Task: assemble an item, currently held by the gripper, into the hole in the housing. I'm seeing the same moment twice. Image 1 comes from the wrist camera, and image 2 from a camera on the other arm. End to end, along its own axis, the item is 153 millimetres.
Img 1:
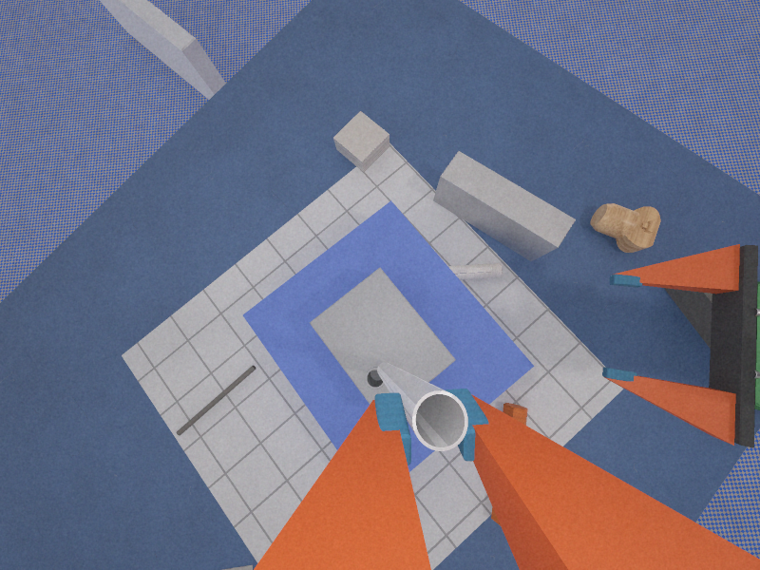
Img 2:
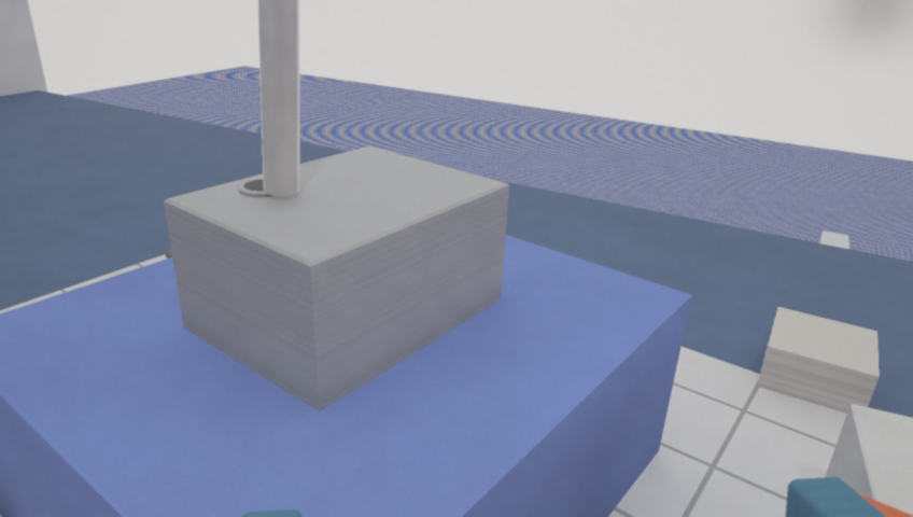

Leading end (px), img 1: x=385, y=370
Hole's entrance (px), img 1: x=375, y=378
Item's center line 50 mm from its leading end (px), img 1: x=391, y=376
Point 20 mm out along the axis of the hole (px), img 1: x=373, y=383
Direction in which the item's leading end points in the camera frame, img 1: [-0.05, 0.22, 0.97]
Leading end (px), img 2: x=281, y=188
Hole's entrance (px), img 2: x=263, y=184
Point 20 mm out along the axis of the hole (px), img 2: x=257, y=120
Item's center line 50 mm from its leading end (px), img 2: x=278, y=16
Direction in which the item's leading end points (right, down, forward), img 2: [-0.11, 0.86, 0.49]
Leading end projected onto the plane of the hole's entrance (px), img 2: x=281, y=191
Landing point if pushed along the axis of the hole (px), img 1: x=385, y=370
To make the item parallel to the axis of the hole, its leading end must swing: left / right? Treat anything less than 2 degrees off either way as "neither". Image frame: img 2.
Right
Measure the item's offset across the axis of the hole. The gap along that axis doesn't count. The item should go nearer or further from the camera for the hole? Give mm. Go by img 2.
Further, 7.0 mm.
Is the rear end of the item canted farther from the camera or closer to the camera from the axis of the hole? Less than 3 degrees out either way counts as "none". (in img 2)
Closer
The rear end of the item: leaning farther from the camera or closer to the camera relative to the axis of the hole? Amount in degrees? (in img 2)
Closer, 6 degrees
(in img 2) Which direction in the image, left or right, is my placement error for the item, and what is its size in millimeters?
Right, 5.4 mm
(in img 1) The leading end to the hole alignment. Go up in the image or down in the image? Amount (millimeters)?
Down, 5.7 mm
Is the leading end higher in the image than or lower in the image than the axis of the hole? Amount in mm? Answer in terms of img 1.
Higher, 5.7 mm
